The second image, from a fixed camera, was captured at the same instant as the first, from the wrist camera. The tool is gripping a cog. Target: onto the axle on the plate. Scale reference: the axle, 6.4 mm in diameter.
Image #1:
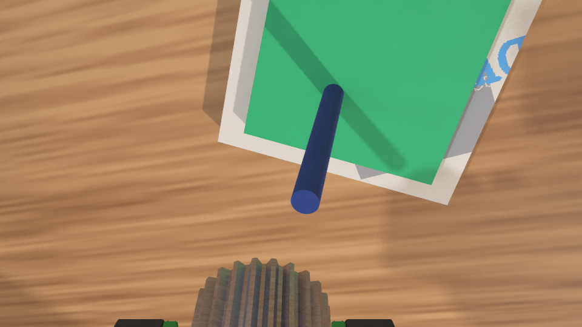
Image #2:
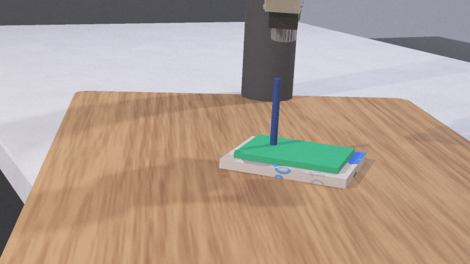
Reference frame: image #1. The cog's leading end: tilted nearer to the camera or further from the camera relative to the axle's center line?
Further
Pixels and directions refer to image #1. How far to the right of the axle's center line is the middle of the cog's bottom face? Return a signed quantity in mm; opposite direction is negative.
-2.3
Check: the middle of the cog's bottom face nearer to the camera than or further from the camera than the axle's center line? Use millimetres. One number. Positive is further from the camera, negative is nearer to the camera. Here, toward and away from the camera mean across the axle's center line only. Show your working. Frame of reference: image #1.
Image #1: leading end at (263, 308), axle at (305, 202)
Image #2: leading end at (283, 38), axle at (277, 78)
Let g be the gap along the axis, d the offset away from image #1's camera, and s the offset to the right in image #1
s ≈ -2.3 mm
In image #1 it looks 18.7 mm out along the axis: 0.59 g + 0.81 d + 0.01 s = 18.7
In image #2 it looks 34.5 mm out along the axis: 0.98 g + 0.05 d - 0.18 s = 34.5
Solving: g = 34.9 mm, d = -2.3 mm
Final answer: -2.3
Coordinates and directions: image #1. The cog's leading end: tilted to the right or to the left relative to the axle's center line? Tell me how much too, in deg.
9° left
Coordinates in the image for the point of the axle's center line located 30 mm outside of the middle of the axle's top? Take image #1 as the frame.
(279, 300)
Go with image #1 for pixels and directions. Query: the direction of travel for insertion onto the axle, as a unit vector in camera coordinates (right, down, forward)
[0.16, -0.51, 0.85]
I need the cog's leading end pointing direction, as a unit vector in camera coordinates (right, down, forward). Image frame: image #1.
[0.00, -0.51, 0.86]
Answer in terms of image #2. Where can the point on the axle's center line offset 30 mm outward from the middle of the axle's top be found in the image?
(279, 44)
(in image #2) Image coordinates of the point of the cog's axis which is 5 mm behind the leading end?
(283, 32)
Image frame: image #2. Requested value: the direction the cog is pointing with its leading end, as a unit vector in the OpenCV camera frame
[-0.03, 0.91, 0.41]
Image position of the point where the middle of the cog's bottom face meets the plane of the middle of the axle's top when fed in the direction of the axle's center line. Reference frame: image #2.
(280, 78)
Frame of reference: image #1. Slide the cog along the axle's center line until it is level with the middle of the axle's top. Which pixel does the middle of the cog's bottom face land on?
(297, 191)
